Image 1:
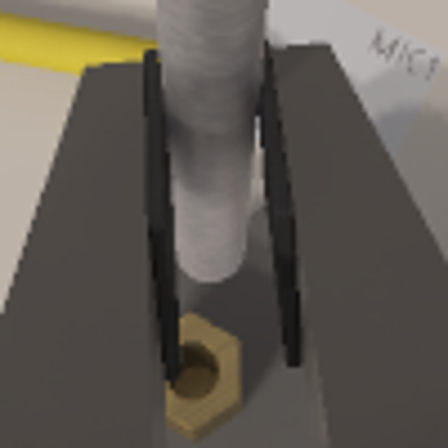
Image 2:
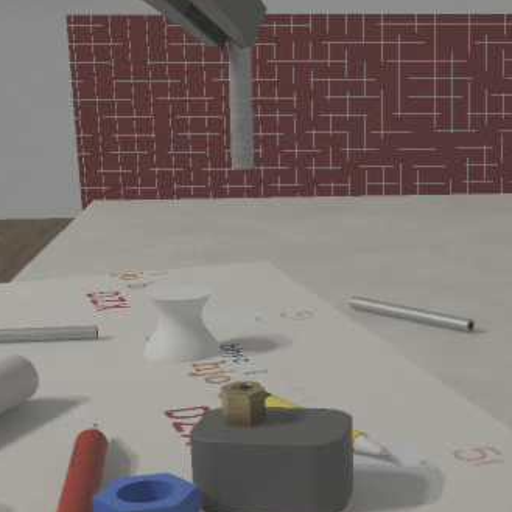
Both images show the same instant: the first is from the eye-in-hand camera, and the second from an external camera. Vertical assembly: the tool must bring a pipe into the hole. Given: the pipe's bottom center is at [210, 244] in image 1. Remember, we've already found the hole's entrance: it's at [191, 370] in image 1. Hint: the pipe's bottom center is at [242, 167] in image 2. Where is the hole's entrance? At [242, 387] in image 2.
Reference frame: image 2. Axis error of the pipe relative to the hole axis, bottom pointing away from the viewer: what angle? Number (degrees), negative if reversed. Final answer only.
1

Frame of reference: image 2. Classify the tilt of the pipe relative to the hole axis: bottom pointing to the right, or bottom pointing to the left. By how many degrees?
left, 1°

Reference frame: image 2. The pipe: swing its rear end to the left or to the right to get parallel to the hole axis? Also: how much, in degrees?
left, 1°

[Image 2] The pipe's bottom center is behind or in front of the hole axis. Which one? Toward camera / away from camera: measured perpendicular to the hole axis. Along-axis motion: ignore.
in front

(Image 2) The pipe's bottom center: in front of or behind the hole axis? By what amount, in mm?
in front, 3.8 mm
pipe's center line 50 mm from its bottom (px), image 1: [211, 112]
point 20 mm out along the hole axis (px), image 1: [186, 347]
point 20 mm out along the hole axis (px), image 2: [240, 337]
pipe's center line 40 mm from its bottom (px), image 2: [239, 54]
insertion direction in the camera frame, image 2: [0.00, 0.96, 0.28]
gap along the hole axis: 84.8 mm
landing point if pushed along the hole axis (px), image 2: [252, 389]
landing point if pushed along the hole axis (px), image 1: [225, 369]
